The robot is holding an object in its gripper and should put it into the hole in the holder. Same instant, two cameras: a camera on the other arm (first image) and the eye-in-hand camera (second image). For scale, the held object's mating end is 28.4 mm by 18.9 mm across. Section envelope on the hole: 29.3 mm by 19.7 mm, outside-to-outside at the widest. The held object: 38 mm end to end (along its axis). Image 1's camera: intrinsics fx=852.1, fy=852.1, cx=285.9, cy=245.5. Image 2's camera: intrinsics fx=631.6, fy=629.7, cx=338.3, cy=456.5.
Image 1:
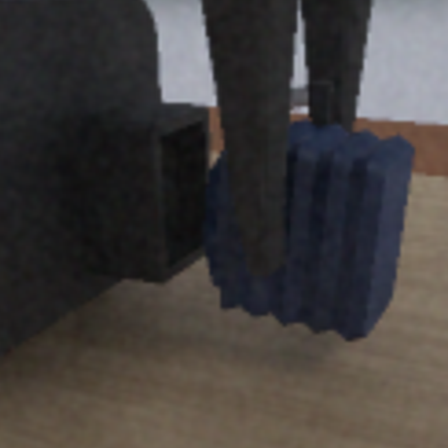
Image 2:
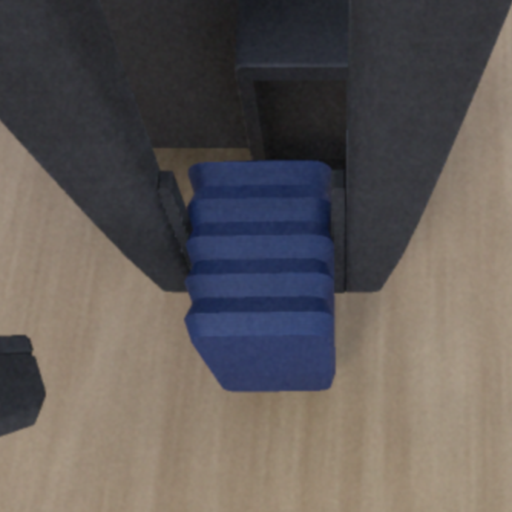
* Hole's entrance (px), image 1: [186, 192]
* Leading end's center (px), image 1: [216, 203]
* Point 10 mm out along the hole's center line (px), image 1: [226, 197]
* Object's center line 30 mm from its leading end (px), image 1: [353, 232]
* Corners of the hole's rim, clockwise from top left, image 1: [160, 136], [204, 119], [208, 241], [167, 269]
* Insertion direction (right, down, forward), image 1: [-0.93, -0.12, 0.36]
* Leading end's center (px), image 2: [269, 184]
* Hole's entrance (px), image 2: [310, 139]
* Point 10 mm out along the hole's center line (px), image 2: [310, 181]
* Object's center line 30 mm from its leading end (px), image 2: [269, 329]
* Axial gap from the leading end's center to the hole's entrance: 11.3 mm
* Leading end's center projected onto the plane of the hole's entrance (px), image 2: [271, 136]
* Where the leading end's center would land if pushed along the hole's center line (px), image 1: [168, 198]
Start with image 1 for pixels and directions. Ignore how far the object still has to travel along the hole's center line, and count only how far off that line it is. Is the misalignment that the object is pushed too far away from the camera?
No
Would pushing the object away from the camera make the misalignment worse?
No
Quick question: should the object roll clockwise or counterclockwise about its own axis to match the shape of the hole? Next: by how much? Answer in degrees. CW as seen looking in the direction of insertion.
0°
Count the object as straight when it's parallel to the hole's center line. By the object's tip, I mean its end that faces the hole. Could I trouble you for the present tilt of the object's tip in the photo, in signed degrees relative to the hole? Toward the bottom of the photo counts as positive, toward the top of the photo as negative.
-5°
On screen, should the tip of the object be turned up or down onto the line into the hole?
down
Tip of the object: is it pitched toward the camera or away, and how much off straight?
Toward, 3°
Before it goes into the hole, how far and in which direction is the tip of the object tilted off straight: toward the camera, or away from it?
3° toward the camera
